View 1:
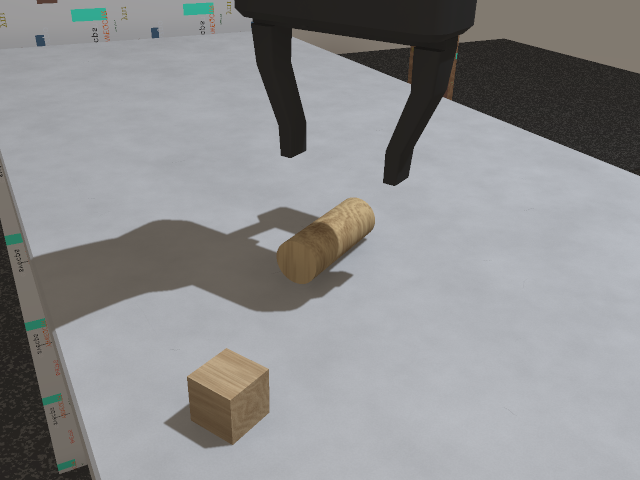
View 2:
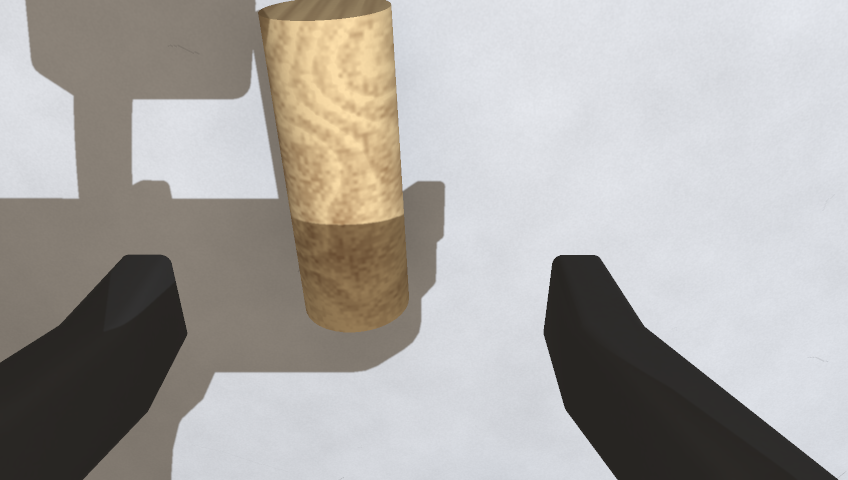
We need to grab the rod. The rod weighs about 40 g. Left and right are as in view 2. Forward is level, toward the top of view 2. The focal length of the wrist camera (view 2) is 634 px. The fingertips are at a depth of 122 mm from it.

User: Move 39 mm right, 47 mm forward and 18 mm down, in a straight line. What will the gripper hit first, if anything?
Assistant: Nothing

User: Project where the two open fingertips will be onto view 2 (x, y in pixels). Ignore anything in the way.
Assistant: [376, 24] and [766, 26]
